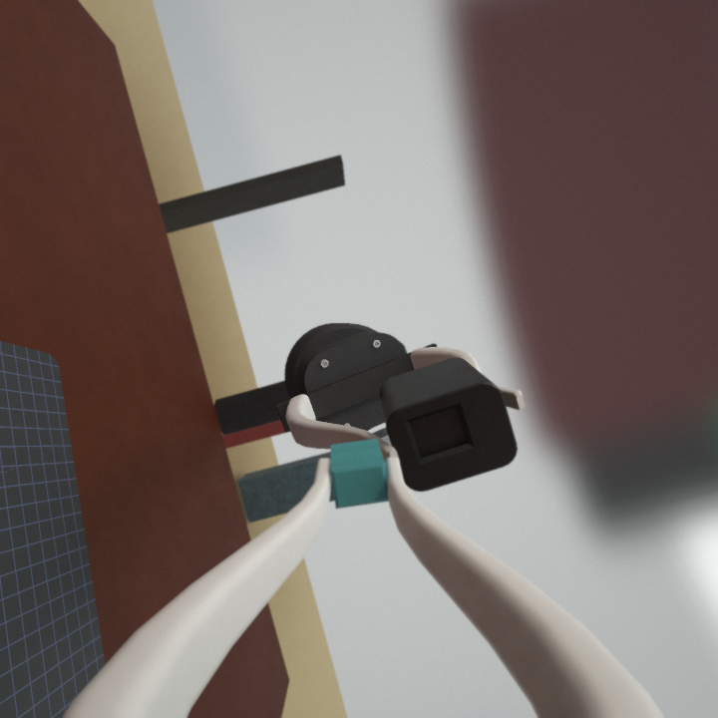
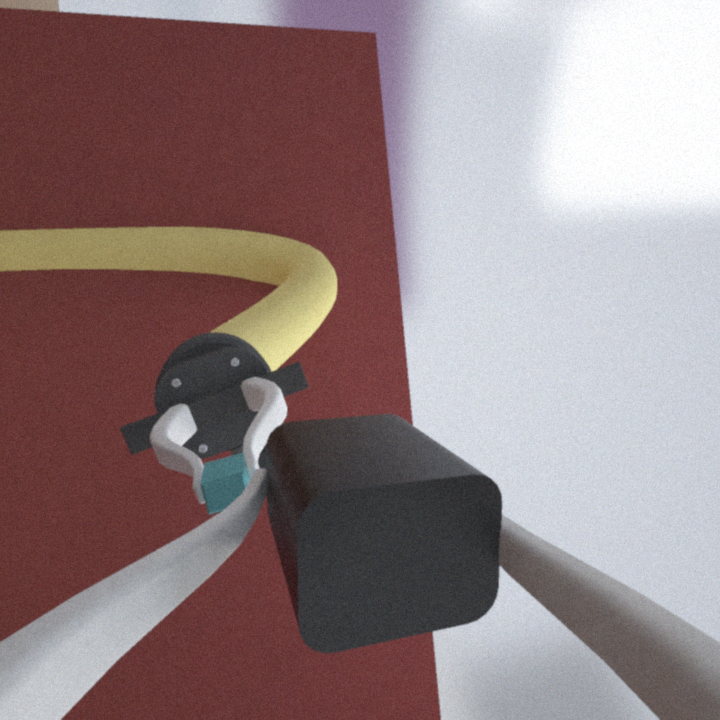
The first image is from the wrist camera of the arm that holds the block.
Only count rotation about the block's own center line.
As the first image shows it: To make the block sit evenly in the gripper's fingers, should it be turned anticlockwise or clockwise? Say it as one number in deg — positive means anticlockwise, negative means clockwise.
-7
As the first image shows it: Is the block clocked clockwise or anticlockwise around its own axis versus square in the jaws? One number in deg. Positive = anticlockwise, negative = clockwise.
7
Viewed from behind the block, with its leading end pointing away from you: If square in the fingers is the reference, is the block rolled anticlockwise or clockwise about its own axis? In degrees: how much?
7° anticlockwise
